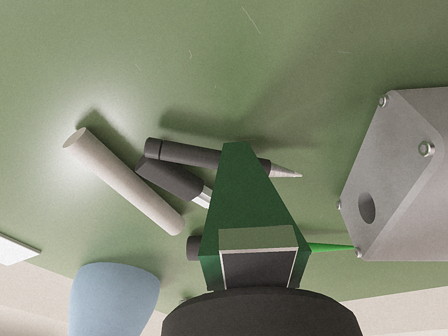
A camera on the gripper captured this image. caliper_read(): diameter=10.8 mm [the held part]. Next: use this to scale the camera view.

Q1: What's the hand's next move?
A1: Tilt the held part's back end 11° toward the bottom of the picture and 14° away from the viewer, pivoting on its leading end. Move the held part 17.9 mm toward the bottom of the picture. Then guide it straight in.

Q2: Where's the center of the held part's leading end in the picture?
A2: (301, 175)

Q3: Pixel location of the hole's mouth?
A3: (366, 207)

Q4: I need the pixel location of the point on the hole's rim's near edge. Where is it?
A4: (375, 208)

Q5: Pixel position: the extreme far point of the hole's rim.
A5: (358, 206)

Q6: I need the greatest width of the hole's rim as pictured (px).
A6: 34

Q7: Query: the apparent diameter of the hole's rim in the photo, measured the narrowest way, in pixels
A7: 16

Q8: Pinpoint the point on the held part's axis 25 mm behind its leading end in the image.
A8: (259, 167)

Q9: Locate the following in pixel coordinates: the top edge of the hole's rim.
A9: (364, 190)

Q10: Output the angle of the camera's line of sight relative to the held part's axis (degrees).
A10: 63

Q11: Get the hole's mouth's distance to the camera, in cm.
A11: 15.9 cm

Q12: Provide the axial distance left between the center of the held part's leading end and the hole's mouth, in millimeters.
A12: 31.8

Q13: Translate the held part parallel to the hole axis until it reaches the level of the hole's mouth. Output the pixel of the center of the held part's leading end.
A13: (361, 173)

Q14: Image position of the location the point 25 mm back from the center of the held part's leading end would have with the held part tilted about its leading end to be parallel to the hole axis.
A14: (256, 176)
